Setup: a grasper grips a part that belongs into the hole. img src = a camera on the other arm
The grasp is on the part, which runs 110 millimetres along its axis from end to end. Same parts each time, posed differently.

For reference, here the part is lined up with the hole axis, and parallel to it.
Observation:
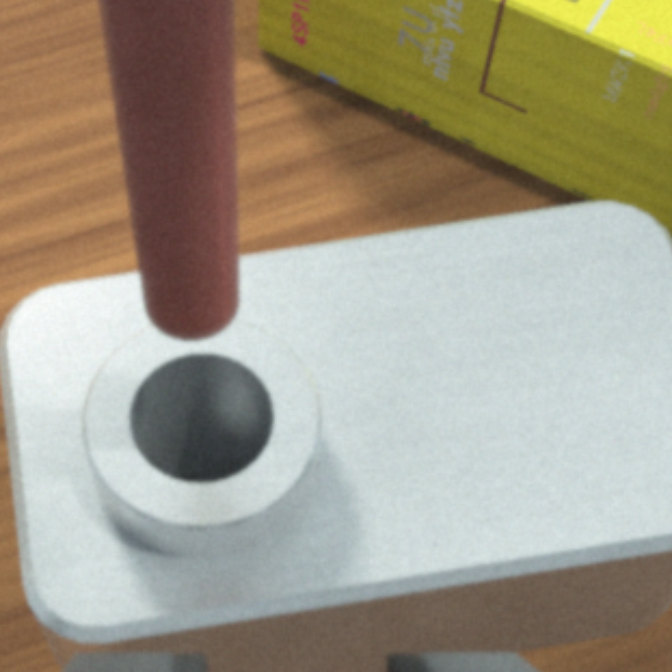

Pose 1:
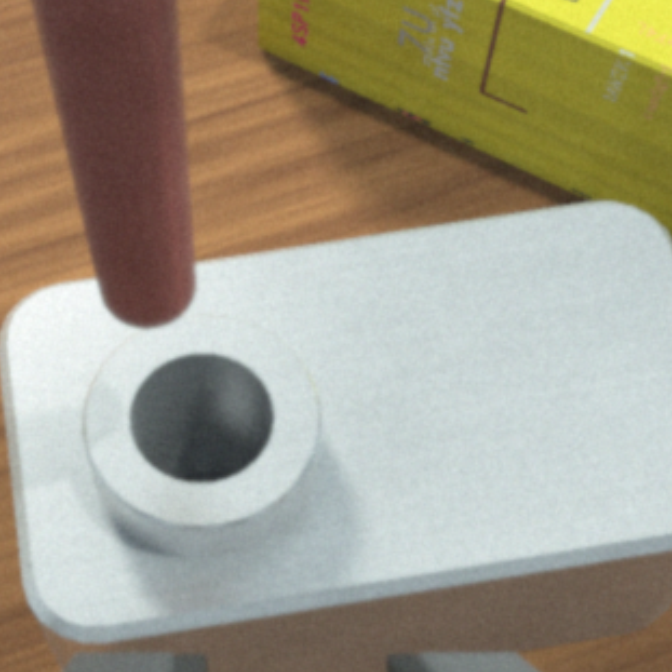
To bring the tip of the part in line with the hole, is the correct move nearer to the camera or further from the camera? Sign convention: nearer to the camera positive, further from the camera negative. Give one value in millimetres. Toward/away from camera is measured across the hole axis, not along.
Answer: 1

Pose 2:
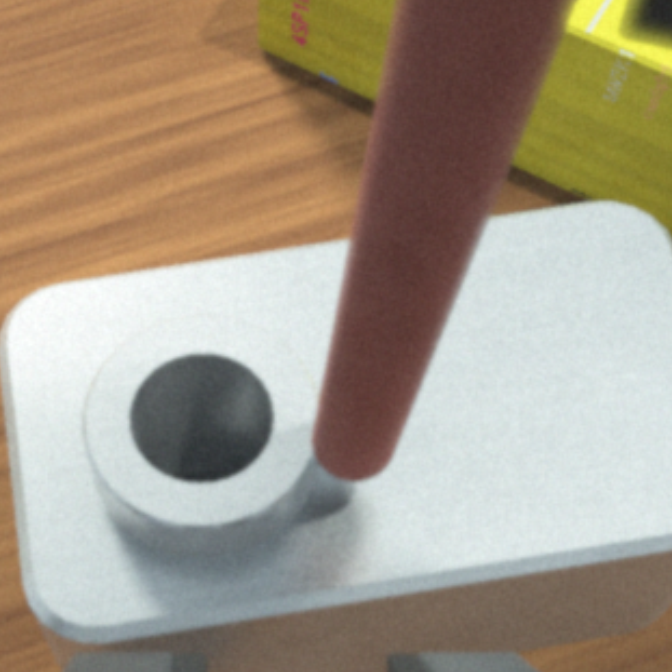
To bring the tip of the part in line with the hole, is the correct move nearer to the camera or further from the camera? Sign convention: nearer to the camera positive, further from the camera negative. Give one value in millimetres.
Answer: -3

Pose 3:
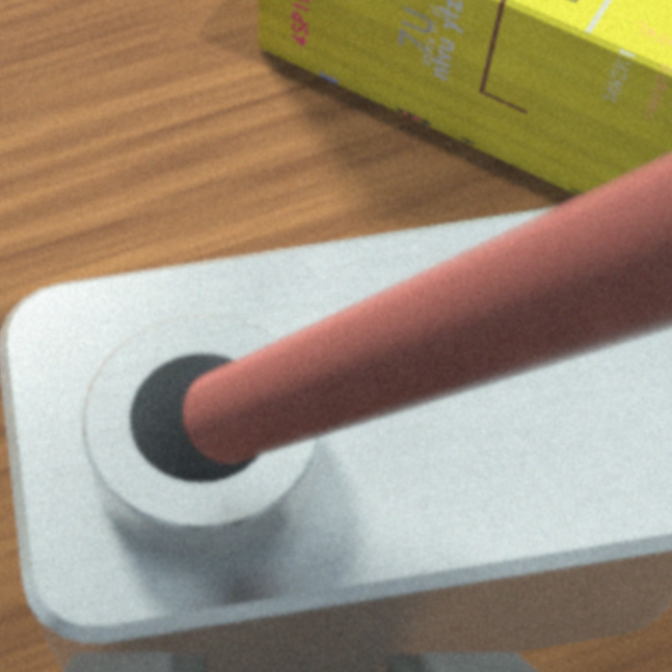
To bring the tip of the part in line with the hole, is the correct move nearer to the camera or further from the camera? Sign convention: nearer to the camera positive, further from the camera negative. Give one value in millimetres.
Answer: -8
